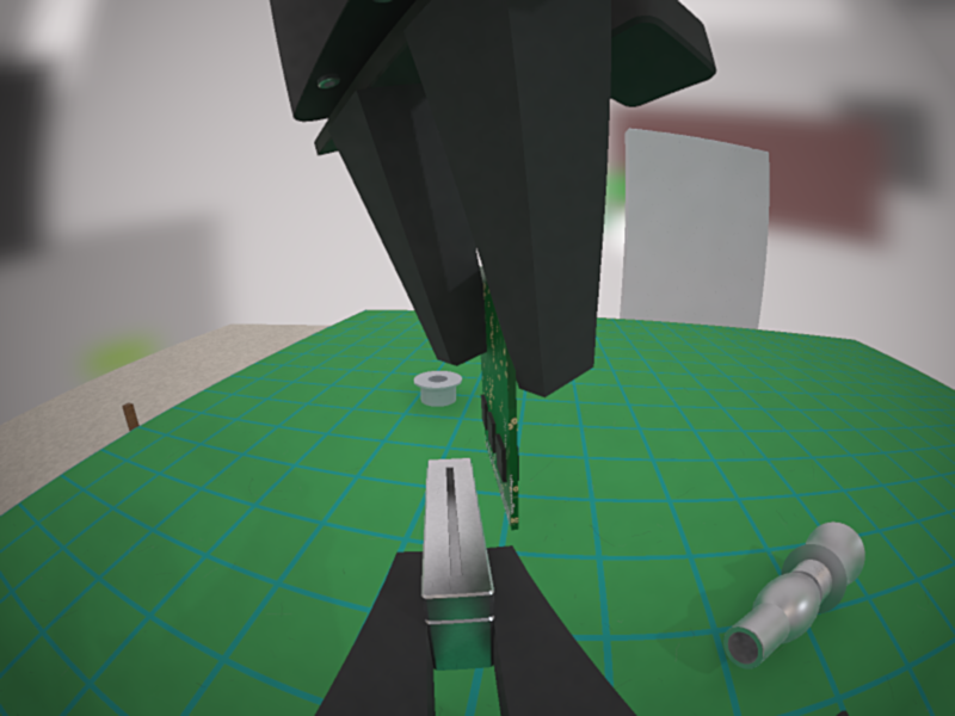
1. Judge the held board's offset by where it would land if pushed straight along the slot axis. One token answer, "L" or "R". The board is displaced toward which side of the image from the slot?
R
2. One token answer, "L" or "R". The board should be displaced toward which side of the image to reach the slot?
L
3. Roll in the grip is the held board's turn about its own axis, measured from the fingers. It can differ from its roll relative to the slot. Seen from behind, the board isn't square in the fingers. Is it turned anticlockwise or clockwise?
clockwise
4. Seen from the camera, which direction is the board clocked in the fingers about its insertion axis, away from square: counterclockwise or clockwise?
clockwise
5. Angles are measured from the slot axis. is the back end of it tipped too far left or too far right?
left
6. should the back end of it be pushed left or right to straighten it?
right
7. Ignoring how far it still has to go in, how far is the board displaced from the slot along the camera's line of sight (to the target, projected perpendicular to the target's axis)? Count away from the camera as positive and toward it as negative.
+12.4 mm
